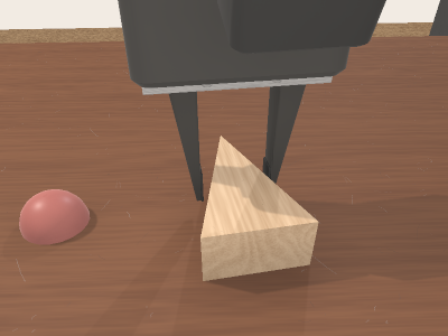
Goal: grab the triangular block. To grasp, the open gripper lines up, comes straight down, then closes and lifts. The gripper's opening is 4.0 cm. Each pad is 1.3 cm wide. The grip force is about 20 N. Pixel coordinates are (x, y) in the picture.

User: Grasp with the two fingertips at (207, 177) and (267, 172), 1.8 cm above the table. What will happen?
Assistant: It's held firmly, and lifts cleanly.
